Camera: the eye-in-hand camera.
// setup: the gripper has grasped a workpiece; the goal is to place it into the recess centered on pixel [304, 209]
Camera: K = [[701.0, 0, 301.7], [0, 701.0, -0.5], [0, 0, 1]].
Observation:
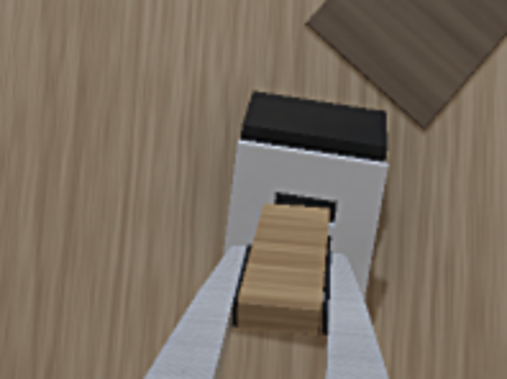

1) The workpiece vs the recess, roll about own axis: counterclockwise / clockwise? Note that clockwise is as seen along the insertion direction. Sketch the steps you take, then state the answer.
Across its leading end, its midline runs from (265, 214) to (327, 219)
Matched to the recess, that would run from (265, 211) to (326, 222)
So it's rolled about 5° counterclockwise
Answer: counterclockwise
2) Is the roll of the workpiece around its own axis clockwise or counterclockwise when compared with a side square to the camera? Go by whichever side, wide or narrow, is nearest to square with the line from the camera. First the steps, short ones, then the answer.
Across its leading end, its midline runs from (265, 214) to (327, 219)
Square to the camera, that would run from (265, 211) to (326, 222)
So it's rolled about 6° counterclockwise
Answer: counterclockwise
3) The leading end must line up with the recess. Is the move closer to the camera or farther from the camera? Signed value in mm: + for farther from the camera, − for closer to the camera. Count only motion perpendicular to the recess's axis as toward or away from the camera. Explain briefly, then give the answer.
Leading end at (295, 216), recess at (304, 209)
Gap along the axis ≈ 23.1 mm
Pushed straight in, it lands at (302, 173)
Its miss has a component of 34.9 px closer to the camera
Scale that way ≈ 3.29 px/mm
Offset = 34.9 / 3.29 = 10.6 mm
Answer: 10.6
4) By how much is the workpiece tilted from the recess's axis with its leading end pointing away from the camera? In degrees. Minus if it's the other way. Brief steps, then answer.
If it were straight, the workpiece would be seen about 30° from end-on
It's seen about 30° from end-on
Its back end leans 30 - 30 = 0°
Answer: 0
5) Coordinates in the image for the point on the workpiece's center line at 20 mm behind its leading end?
(287, 264)
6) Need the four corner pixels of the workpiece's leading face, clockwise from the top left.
(265, 204), (327, 209), (326, 229), (264, 224)
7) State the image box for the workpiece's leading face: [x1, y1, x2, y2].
[264, 204, 327, 229]
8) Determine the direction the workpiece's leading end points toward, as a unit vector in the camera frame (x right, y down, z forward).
[0.08, -0.21, 0.97]
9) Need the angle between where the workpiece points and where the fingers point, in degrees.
1
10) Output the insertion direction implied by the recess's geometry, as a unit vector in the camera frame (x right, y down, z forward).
[0.07, -0.22, 0.97]
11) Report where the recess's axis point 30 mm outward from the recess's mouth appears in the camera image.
(296, 273)
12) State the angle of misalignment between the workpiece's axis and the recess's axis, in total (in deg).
1
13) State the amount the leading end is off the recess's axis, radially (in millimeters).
10.8
